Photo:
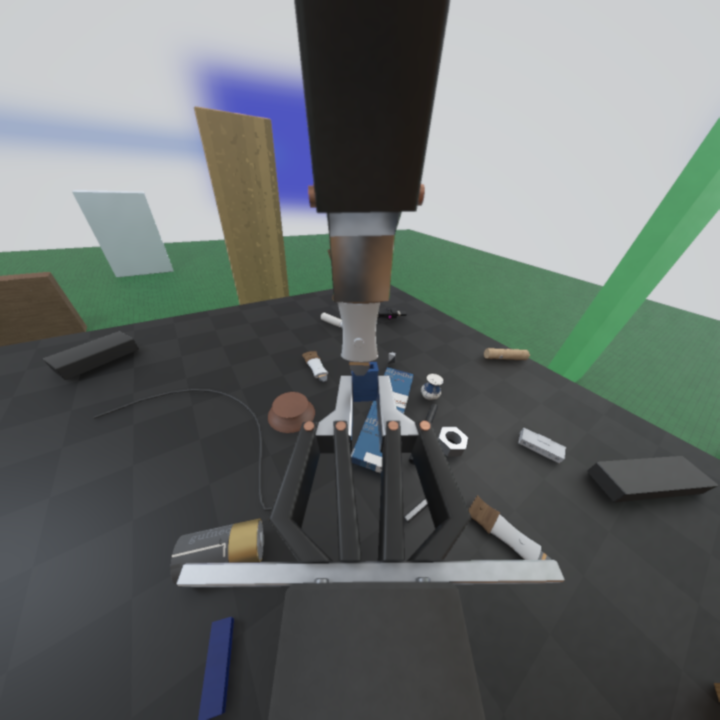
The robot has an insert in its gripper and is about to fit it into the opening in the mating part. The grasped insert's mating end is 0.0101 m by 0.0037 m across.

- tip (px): [360, 374]
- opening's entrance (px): [364, 366]
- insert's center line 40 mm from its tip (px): [358, 309]
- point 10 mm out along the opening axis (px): [364, 352]
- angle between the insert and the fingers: 5°

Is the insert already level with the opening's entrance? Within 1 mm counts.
yes
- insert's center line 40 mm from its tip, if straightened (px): [359, 305]
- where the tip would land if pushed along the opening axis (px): [360, 374]

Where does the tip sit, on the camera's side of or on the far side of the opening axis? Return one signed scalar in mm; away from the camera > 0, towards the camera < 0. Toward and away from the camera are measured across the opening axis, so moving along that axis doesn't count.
-6.8

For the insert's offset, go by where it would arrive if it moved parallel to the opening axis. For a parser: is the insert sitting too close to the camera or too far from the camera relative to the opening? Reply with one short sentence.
It is too close to the camera.

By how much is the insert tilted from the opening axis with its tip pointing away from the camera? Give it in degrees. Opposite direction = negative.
+5

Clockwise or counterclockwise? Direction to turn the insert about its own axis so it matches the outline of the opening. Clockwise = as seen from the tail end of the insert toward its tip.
counterclockwise

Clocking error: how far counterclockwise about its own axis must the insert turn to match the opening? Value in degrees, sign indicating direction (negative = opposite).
+9

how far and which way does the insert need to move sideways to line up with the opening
2.6 mm right
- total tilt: 5°
